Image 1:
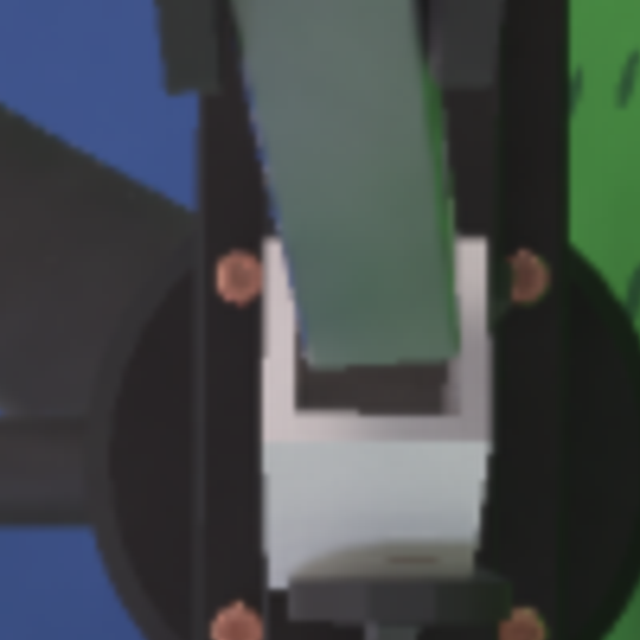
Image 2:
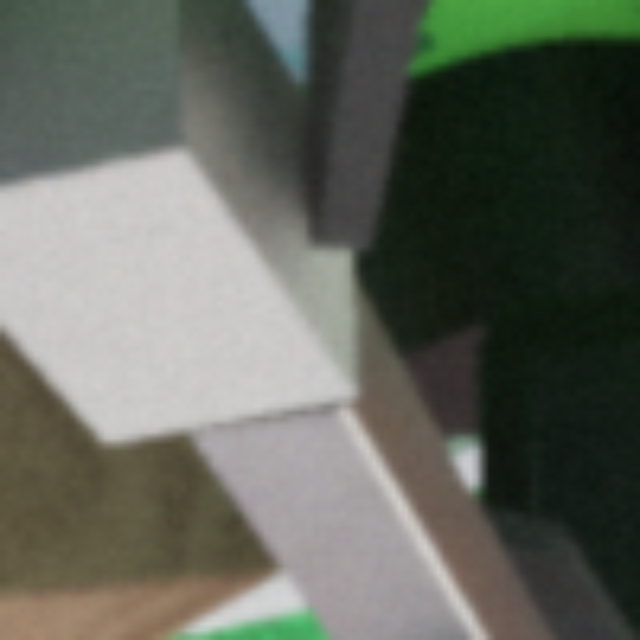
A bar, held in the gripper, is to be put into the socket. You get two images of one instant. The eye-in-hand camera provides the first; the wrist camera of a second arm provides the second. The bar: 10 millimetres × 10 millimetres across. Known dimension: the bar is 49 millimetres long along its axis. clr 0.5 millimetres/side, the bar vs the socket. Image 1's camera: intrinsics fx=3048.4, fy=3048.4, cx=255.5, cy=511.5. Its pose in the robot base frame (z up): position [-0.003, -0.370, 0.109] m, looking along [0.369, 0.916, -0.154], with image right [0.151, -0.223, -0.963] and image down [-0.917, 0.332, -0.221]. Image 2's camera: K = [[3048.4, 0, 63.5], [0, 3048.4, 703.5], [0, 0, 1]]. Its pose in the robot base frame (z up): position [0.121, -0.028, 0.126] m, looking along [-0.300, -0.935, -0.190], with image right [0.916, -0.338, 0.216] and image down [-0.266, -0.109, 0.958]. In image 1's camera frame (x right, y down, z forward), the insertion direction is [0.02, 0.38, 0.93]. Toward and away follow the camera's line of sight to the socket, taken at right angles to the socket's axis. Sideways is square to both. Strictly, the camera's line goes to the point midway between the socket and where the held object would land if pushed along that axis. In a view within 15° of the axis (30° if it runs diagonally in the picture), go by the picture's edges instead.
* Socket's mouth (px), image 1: (376, 339)
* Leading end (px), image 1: (381, 293)
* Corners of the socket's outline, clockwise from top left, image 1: (294, 264), (457, 265), (459, 414), (292, 414)
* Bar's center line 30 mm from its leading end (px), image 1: (342, 56)
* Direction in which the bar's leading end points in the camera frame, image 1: [0.11, 0.37, 0.92]
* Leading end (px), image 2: (267, 347)
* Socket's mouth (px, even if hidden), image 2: (227, 303)
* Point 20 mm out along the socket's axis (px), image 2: (334, 448)
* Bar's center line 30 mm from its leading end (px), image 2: (411, 581)
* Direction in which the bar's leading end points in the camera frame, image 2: [-0.38, -0.42, -0.82]
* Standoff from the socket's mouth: 6 mm
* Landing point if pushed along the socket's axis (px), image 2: (231, 299)
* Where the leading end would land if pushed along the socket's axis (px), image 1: (379, 335)
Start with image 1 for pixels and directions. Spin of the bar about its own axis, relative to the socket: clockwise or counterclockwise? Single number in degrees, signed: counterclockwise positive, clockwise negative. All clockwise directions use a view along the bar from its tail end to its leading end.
2
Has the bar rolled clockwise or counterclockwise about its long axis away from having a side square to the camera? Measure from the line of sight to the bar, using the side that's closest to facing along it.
Clockwise
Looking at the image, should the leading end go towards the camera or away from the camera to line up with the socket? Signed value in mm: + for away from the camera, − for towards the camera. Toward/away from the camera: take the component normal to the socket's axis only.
0
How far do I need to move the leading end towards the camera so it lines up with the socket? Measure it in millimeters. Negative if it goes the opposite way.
0
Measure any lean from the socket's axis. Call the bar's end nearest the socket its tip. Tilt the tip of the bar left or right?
Left
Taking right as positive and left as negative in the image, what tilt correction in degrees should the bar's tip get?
-5°
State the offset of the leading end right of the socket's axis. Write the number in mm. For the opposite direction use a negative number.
0
